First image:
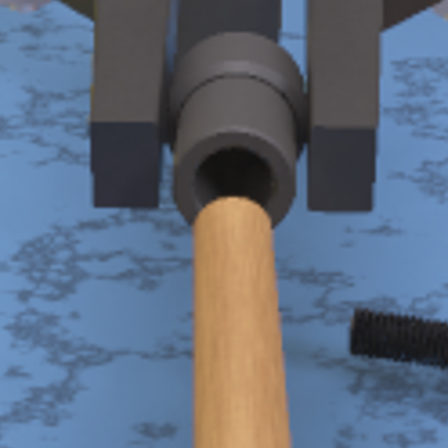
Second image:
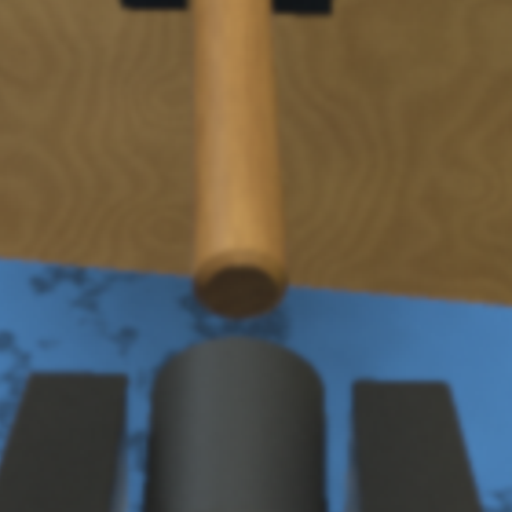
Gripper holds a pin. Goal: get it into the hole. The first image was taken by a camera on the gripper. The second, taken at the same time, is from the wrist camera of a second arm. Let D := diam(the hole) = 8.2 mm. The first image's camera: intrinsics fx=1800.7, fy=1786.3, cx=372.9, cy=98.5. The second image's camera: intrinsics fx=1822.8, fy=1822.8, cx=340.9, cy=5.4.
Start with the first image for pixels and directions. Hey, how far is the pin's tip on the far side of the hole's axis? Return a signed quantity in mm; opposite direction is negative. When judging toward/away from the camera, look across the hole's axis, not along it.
0.1
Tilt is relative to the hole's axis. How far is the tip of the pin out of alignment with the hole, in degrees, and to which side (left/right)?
2 degrees, left
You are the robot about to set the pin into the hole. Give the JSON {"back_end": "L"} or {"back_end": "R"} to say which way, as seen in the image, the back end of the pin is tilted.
{"back_end": "R"}
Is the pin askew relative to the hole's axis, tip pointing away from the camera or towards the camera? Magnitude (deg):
3° towards
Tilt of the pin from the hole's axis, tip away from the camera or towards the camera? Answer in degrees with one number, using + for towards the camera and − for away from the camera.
3
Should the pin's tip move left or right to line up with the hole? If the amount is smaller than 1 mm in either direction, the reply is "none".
none
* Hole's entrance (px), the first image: (233, 185)
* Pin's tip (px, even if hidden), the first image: (232, 228)
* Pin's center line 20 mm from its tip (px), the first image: (237, 332)
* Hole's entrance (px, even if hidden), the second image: (238, 393)
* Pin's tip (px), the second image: (240, 292)
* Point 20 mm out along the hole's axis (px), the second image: (243, 209)
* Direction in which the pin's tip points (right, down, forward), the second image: [0.07, 0.55, -0.83]
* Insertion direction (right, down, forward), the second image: [0.02, 0.60, -0.80]
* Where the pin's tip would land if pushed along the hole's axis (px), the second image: (237, 395)
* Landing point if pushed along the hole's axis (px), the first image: (234, 187)
